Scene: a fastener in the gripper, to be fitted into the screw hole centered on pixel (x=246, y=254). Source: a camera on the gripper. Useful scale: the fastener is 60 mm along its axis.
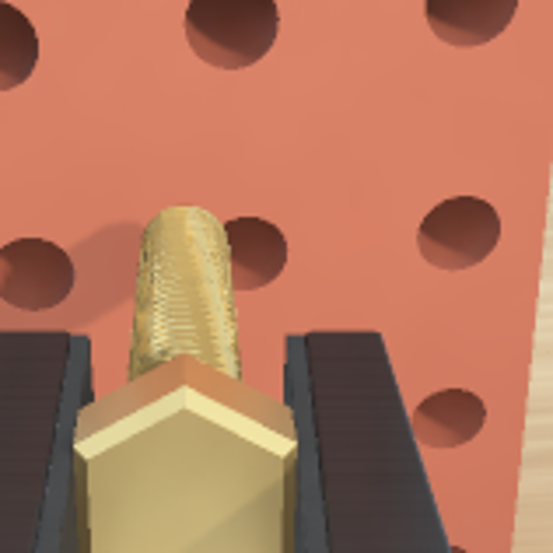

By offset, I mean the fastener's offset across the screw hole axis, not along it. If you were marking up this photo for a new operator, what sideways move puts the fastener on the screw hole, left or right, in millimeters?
Right, 7.0 mm
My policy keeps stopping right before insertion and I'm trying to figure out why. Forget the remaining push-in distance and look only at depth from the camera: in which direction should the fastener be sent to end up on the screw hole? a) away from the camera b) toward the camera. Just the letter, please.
a
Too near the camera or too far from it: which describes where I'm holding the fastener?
Too near the camera.
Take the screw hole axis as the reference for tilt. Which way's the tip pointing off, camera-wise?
Away from the camera.
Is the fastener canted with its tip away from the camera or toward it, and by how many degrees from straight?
Tip away from the camera, 12°
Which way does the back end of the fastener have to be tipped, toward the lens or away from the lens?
Away from the lens
